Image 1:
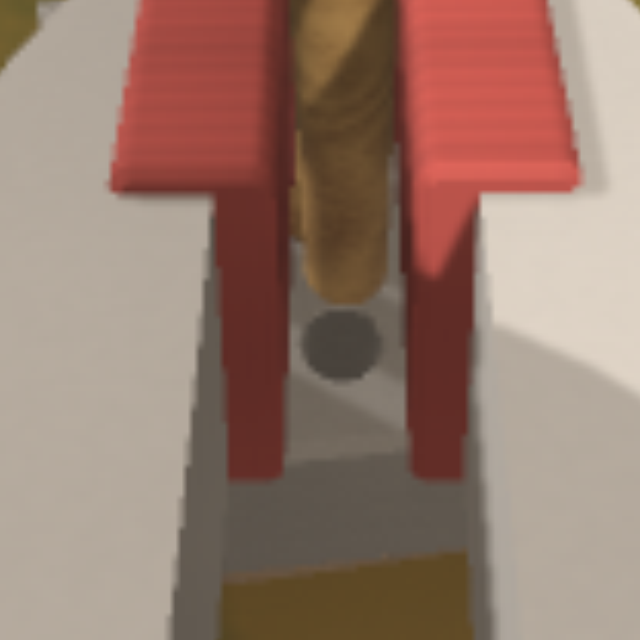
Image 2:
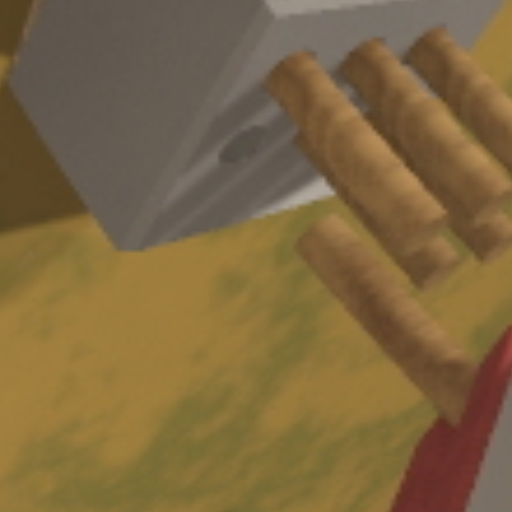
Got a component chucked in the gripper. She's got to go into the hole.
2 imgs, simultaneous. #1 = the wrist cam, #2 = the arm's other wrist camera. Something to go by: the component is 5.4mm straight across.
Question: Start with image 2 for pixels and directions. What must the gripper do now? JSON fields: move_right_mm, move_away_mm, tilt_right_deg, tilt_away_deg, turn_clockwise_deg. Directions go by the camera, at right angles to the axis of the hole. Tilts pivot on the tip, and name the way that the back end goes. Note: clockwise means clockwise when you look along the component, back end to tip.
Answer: {"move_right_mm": -0.3, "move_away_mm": 0.5, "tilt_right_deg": -1, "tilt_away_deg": 6, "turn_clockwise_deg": 0}
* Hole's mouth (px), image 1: (342, 344)
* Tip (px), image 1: (346, 267)
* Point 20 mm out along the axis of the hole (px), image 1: (364, 204)
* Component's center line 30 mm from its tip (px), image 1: (343, 29)
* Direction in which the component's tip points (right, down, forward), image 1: [0.13, 0.46, 0.88]
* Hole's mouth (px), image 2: (243, 145)
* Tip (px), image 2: (318, 234)
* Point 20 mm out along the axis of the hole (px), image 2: (369, 300)
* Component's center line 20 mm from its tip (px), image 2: (457, 387)
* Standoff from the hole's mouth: 12.1 mm
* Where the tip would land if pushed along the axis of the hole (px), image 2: (244, 142)
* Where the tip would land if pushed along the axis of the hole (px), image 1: (334, 346)
